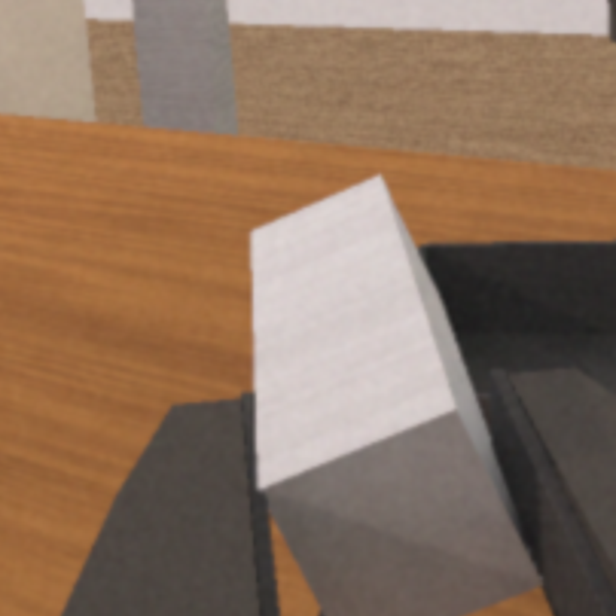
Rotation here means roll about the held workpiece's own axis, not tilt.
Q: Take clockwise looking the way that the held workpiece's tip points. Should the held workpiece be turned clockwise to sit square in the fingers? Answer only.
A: Yes

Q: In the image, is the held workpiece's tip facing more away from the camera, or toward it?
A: Away
